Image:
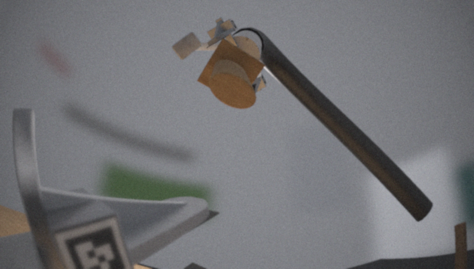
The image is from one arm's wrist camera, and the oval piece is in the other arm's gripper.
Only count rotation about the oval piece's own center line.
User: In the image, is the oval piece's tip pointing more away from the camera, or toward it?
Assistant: Toward
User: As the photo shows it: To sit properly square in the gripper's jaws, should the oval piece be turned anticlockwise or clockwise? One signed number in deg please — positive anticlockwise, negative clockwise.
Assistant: -28
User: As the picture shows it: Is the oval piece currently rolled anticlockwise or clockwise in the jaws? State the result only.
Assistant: Anticlockwise
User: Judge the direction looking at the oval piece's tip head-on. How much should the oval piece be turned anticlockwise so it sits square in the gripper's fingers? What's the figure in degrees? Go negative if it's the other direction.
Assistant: -28
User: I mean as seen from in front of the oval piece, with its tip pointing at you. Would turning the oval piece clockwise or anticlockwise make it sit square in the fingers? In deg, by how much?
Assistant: 28° clockwise
